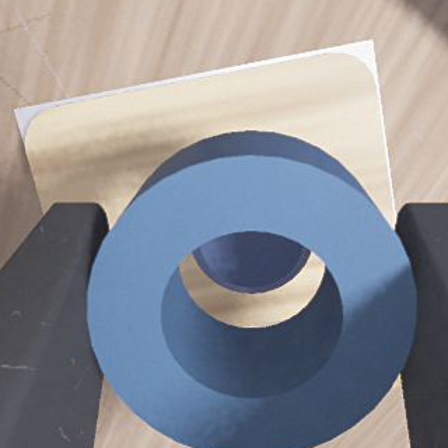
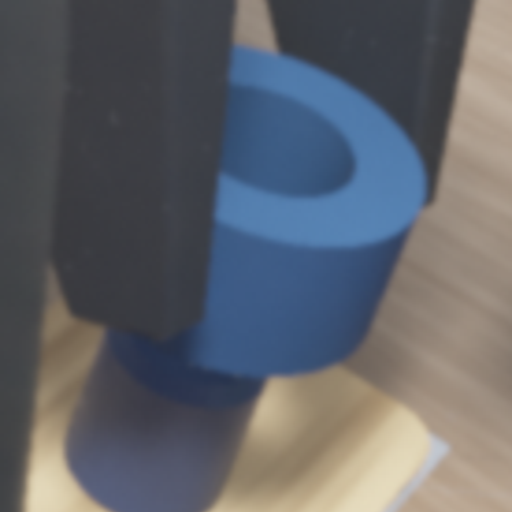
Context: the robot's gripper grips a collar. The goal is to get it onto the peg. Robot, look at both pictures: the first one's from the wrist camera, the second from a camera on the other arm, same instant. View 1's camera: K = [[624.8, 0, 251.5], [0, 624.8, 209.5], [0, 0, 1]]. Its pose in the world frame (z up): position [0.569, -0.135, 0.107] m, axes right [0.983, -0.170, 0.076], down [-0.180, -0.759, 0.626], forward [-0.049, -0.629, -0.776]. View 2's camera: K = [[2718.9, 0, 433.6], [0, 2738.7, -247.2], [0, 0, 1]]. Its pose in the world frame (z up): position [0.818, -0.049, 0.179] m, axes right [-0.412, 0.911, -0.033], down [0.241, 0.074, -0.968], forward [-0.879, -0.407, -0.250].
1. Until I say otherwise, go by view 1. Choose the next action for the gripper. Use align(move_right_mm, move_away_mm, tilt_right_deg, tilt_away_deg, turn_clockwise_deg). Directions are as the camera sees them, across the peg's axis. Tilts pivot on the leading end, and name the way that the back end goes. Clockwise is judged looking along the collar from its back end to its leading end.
align(0.0, -0.1, 0, 0, 0)
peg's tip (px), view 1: (251, 238)
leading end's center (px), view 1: (251, 261)
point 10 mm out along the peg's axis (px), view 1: (251, 260)
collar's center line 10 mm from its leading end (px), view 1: (251, 288)
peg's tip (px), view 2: (193, 336)
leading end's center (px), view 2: (219, 269)
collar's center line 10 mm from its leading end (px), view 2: (245, 200)
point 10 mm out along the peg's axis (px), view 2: (219, 270)
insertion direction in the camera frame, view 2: [-0.34, 0.85, 0.39]
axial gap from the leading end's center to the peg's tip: 10 mm
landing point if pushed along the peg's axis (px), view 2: (193, 336)
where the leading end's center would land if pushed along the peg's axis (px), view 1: (251, 239)
